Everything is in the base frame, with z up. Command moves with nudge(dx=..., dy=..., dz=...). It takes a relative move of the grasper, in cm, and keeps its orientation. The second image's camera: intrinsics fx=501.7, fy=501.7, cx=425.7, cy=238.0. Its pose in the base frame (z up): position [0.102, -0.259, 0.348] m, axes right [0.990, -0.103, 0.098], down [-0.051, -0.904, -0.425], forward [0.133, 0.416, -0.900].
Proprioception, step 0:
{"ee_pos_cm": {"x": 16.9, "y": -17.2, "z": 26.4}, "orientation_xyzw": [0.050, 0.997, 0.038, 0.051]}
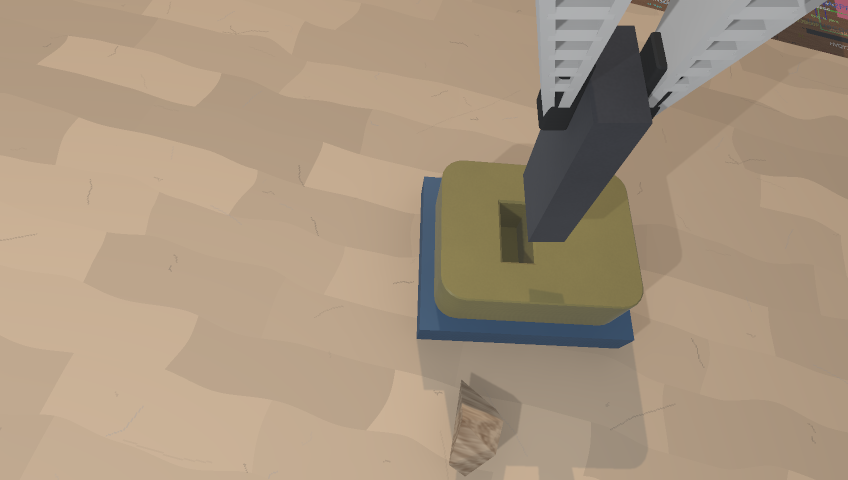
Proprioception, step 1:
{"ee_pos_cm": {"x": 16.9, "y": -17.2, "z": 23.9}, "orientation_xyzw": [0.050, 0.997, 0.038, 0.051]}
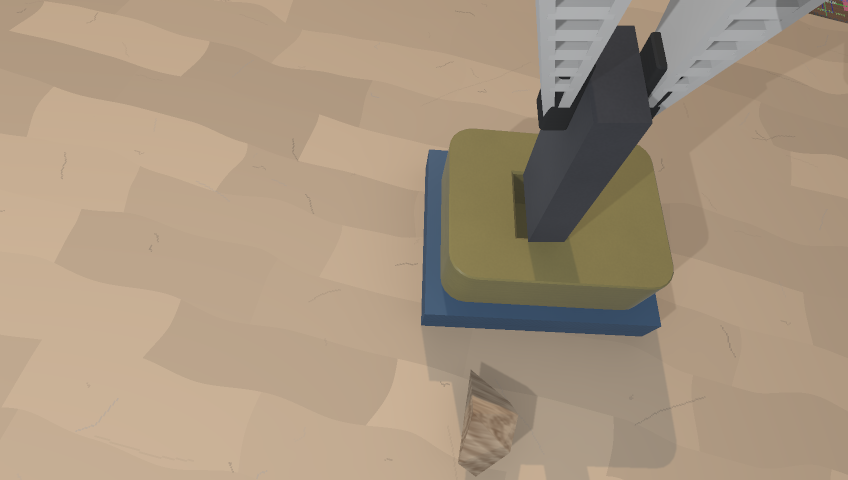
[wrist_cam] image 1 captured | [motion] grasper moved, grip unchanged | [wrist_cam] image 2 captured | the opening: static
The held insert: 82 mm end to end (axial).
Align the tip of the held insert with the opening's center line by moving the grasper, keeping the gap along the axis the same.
nudge(dx=-0.3, dy=0.3, dz=0.0)
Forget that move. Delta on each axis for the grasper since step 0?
{"x": 0.0, "y": 0.0, "z": -2.5}
